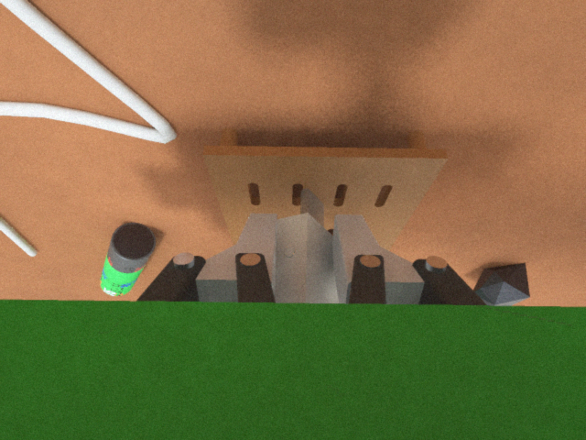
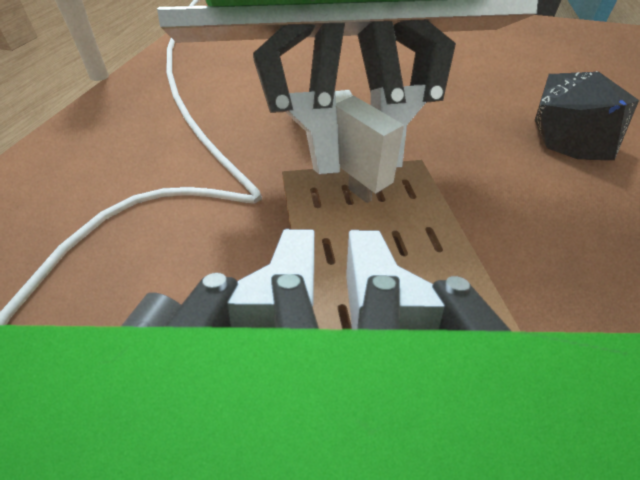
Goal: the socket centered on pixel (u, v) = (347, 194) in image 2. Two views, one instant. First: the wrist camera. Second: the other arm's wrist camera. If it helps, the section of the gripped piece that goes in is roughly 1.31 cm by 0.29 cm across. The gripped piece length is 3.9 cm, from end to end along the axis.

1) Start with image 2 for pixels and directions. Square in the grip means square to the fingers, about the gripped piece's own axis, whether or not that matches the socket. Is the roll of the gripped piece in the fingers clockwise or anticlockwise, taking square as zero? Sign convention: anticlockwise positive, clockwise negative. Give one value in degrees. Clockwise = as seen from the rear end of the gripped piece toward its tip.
30
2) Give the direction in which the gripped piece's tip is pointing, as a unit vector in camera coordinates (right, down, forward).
[0.01, 0.65, 0.76]
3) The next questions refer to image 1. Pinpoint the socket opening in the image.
[297, 195]
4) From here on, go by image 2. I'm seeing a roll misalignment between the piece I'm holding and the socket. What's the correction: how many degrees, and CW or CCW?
30° CW
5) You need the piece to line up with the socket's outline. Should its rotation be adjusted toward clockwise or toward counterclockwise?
It should be adjusted toward clockwise.
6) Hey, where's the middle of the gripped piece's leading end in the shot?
[359, 194]
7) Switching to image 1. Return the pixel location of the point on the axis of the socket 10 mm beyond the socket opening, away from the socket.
[297, 222]
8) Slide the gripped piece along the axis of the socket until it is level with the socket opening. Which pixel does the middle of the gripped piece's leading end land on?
[312, 197]
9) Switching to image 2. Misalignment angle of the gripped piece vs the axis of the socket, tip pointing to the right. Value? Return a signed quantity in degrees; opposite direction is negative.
1
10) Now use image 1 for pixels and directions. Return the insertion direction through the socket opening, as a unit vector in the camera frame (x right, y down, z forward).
[0.01, -0.88, 0.47]
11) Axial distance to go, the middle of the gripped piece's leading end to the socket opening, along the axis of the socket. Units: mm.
0.3 mm
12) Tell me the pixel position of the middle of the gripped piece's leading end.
[312, 197]
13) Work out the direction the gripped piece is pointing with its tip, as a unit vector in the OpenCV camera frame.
[0.04, -0.89, 0.44]
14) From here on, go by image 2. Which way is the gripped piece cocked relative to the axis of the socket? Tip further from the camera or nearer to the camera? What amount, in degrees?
2° further
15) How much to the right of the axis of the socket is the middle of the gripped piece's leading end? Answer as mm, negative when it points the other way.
5.2
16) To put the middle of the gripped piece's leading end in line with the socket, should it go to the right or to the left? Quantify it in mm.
5.2 mm left
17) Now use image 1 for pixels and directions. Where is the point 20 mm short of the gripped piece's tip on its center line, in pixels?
[311, 255]
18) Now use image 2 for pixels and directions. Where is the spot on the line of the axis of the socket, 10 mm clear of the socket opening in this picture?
[349, 176]
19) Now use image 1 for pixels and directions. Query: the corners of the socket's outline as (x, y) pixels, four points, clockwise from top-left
[292, 183], [303, 183], [301, 205], [292, 205]
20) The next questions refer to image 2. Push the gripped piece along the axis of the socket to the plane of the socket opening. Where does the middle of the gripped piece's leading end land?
[359, 194]
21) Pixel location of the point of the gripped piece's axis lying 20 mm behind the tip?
[363, 157]
